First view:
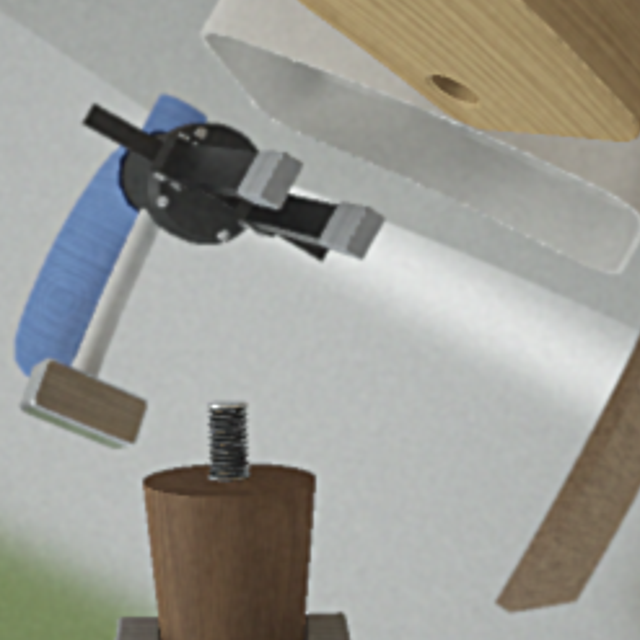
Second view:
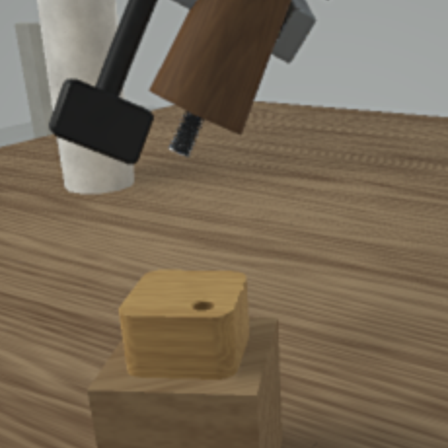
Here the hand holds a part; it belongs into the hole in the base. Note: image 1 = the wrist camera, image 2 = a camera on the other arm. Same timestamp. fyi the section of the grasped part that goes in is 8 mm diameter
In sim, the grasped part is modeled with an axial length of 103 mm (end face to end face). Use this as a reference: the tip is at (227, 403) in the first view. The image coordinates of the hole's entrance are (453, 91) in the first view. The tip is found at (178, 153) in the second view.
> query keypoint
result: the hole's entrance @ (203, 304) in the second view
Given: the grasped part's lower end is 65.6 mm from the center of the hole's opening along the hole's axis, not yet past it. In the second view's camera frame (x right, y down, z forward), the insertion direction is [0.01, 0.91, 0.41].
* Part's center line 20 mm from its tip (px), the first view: (230, 508)
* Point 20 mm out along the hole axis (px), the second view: (199, 257)
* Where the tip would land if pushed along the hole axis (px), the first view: (389, 96)

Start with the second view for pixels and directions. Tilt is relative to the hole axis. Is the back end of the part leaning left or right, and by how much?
Right, 28°

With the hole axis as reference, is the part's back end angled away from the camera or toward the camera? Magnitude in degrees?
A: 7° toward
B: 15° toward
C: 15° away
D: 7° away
D

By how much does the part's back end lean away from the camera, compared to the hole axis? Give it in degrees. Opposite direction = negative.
7
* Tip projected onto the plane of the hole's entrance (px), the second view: (195, 329)
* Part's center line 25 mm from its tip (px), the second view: (209, 82)
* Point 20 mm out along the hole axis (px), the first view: (401, 193)

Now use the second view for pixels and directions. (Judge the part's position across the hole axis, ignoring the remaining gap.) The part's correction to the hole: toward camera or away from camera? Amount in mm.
Away from camera, 21 mm.
